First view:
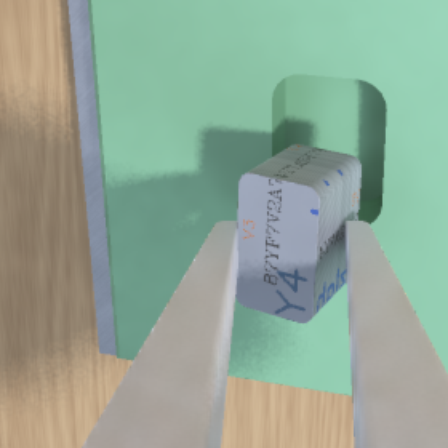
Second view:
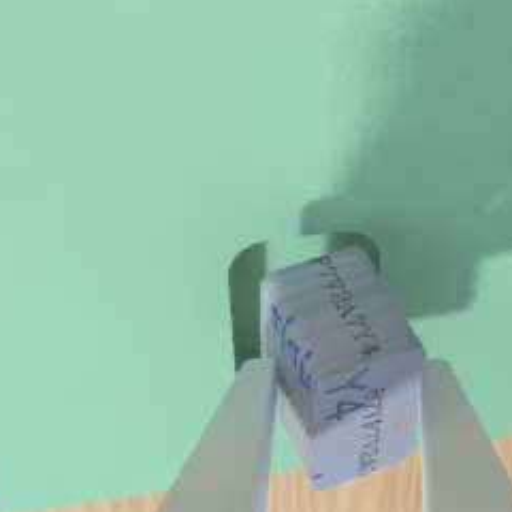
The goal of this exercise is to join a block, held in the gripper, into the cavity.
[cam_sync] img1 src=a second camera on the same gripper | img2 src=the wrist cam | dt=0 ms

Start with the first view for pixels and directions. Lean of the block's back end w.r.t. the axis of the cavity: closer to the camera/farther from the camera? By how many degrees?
Closer, 3°

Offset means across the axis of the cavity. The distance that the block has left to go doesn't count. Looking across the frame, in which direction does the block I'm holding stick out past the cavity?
To the right.

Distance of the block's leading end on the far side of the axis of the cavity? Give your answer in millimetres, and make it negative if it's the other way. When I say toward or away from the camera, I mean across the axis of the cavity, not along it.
8.2

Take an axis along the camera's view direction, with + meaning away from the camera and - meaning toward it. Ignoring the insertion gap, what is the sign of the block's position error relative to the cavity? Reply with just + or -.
+

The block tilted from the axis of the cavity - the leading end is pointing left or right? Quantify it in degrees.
Right, 15°

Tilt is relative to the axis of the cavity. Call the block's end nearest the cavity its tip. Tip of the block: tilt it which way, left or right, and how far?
15° to the left
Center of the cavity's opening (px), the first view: (327,153)
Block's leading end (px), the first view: (320,211)
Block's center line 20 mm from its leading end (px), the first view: (276,247)
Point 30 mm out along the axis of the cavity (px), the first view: (296,225)
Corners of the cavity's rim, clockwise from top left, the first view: (272,71), (388,82), (381,231), (272,217)
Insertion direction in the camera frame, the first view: [0.21, -0.34, 0.92]
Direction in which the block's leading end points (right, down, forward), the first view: [0.42, -0.18, 0.89]
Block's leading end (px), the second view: (311,318)
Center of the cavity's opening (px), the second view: (306,319)
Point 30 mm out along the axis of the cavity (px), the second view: (340,461)
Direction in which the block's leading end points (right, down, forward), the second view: [-0.42, -0.62, 0.66]
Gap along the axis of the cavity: 9.4 mm
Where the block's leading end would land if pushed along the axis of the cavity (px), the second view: (301,278)
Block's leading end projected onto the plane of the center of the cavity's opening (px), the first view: (329,190)

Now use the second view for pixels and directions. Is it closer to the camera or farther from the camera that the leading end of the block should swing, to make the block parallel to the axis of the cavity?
Farther

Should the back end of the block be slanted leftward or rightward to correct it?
It should be slanted leftward.
